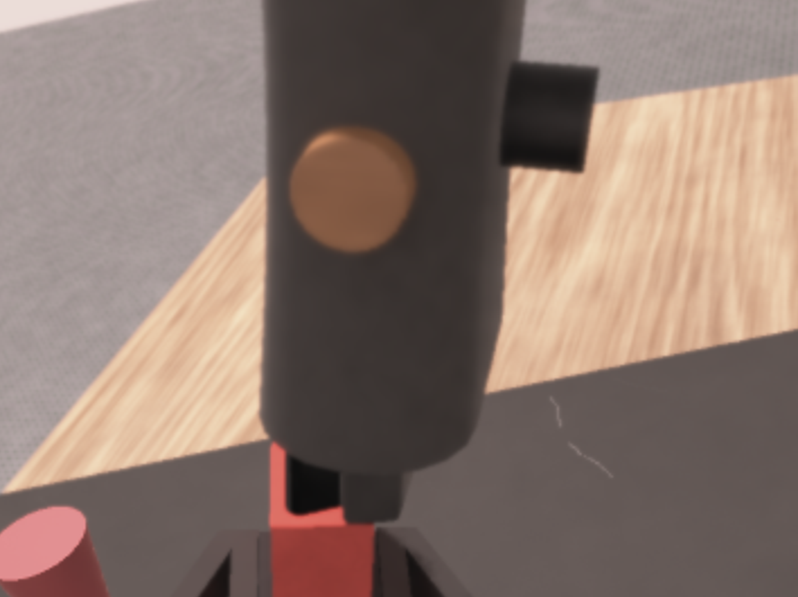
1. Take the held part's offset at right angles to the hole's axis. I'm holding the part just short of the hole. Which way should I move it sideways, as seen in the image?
Left.

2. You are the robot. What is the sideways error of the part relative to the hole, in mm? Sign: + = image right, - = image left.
+6.1 mm

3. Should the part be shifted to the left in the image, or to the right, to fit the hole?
It should be shifted to the left.

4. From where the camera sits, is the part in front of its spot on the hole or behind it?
in front

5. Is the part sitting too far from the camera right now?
No

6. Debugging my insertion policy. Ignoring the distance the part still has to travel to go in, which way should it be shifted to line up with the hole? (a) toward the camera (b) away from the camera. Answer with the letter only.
b

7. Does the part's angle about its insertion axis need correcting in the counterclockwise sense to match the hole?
Yes.
